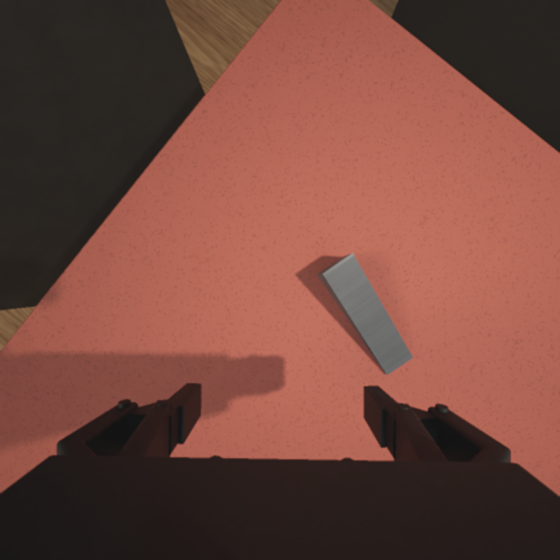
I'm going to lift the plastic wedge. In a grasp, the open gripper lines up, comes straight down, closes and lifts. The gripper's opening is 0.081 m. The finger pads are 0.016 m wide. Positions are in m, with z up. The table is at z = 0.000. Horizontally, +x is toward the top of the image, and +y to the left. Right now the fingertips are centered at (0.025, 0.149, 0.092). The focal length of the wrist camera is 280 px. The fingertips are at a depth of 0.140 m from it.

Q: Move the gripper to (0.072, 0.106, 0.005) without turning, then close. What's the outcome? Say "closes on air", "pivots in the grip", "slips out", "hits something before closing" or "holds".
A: holds

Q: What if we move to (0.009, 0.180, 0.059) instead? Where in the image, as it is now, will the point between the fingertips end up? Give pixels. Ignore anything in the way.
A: (232, 402)

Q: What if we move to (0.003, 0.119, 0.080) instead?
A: (335, 431)

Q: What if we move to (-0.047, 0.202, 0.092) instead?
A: (176, 542)

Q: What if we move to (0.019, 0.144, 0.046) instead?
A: (289, 379)
